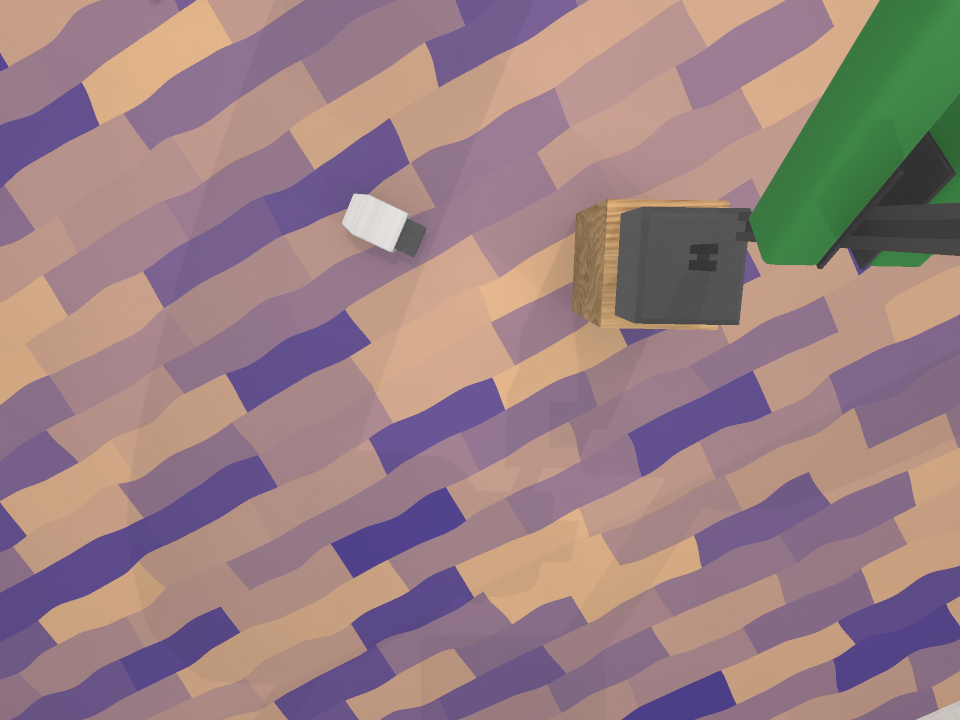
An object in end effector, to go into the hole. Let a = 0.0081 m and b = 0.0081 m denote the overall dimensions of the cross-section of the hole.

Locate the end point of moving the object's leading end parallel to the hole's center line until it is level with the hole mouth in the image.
(722, 229)
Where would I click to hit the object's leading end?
(750, 226)
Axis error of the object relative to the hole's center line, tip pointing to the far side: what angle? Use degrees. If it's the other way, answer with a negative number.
0
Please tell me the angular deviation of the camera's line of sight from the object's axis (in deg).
26°
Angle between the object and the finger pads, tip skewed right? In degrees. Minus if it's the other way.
0
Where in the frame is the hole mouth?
(703, 257)
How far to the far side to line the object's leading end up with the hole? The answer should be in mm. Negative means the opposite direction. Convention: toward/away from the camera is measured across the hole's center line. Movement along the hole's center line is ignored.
-5
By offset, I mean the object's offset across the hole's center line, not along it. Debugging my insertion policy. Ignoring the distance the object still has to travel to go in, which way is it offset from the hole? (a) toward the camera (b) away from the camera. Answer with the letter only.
b
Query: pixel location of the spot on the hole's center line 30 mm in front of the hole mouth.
(755, 257)
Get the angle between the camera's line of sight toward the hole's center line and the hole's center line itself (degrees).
22°
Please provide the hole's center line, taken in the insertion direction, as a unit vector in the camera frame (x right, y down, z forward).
[0.00, -0.18, 0.98]
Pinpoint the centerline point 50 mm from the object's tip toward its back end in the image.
(896, 228)
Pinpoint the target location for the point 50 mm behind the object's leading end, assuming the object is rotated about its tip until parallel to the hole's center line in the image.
(900, 210)
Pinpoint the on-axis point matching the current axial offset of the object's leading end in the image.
(729, 257)
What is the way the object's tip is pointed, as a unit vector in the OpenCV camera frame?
[0.01, -0.24, 0.97]
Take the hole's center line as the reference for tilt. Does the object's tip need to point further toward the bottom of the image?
Yes
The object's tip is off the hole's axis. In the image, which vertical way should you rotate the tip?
Down
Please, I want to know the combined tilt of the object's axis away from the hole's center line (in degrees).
3°
